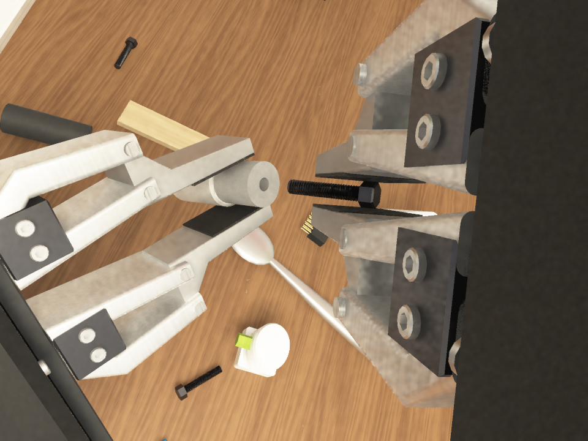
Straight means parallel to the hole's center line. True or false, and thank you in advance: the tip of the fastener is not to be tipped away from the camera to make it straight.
False
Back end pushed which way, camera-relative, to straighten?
Toward the camera.
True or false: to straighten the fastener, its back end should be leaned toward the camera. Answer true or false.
true
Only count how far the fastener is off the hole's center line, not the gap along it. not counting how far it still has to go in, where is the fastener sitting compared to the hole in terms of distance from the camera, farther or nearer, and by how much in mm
nearer, 9 mm
